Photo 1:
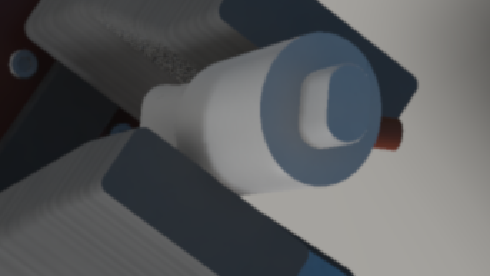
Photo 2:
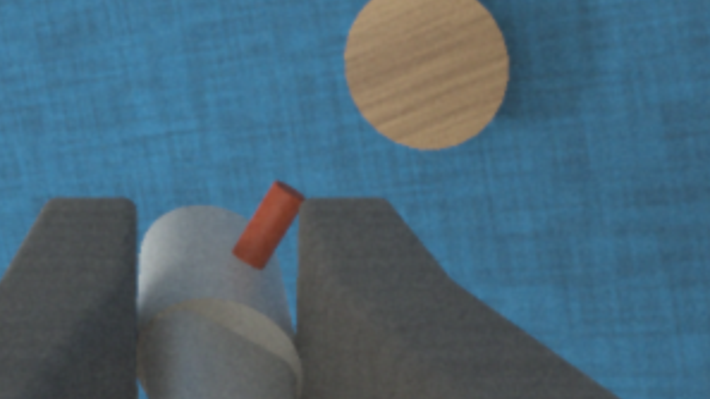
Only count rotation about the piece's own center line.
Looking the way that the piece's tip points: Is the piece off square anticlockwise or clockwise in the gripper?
Clockwise

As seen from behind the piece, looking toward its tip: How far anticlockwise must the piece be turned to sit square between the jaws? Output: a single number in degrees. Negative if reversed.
30

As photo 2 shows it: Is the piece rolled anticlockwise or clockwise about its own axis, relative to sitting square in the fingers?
Clockwise

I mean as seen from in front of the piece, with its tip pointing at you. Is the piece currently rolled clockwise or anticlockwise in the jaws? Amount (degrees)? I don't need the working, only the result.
Anticlockwise, 30°
